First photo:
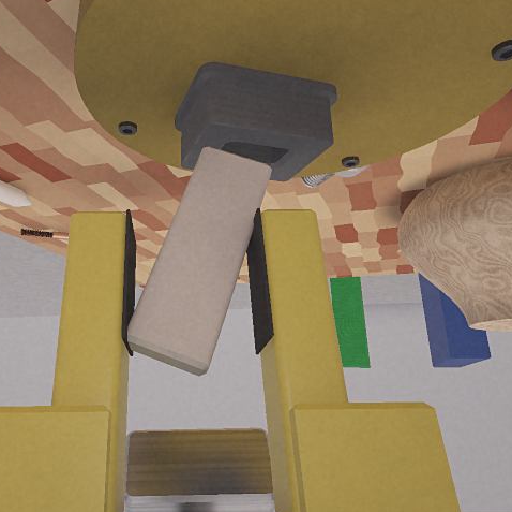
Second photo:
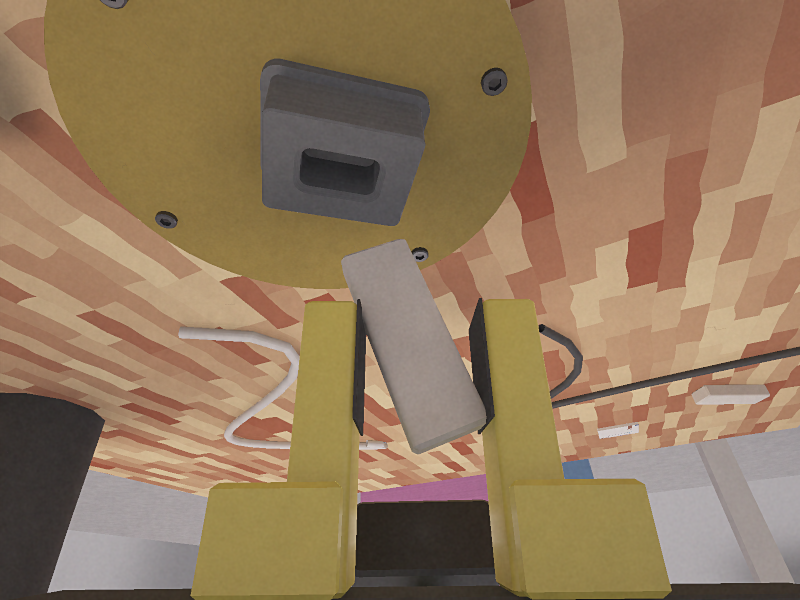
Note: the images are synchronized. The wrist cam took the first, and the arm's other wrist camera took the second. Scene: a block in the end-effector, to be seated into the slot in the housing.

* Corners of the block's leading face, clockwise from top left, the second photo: [343, 256], [400, 238], [400, 254], [346, 271]
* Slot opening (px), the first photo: [252, 156]
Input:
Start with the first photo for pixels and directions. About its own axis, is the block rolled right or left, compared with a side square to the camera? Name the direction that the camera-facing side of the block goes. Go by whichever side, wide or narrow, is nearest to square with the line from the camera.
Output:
Left
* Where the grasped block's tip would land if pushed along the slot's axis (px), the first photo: [235, 125]
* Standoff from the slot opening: 9.9 mm
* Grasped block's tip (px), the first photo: [236, 164]
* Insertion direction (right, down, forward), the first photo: [0.03, -0.94, 0.34]
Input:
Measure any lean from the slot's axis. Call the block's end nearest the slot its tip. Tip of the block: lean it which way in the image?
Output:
Left
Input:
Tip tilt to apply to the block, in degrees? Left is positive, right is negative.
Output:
+17°
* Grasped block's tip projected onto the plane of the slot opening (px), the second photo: [372, 225]
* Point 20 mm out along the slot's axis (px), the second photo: [335, 242]
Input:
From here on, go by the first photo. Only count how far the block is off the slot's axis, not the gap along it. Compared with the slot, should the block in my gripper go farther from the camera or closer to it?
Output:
It should go farther from the camera.
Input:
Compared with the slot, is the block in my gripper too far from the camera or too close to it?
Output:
It's too close to the camera.
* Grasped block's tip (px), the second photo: [373, 255]
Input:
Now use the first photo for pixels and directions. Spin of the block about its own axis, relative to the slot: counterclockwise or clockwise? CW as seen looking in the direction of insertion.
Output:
Counterclockwise
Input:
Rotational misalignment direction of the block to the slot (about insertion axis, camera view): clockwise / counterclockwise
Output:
counterclockwise
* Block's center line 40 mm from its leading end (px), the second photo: [440, 412]
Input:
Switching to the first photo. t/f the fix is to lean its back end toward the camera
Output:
false
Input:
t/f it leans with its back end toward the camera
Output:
true
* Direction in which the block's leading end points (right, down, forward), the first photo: [0.35, -0.82, 0.46]
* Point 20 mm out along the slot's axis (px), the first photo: [255, 228]
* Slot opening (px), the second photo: [339, 176]
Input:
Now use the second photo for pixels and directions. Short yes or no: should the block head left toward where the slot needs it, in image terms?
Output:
Yes
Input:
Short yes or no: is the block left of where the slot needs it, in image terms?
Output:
No
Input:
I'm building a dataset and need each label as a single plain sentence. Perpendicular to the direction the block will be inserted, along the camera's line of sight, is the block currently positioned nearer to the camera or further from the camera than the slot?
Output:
It is positioned further from the camera.
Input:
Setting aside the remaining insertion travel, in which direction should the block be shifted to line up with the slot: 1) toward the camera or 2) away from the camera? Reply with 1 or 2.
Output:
1
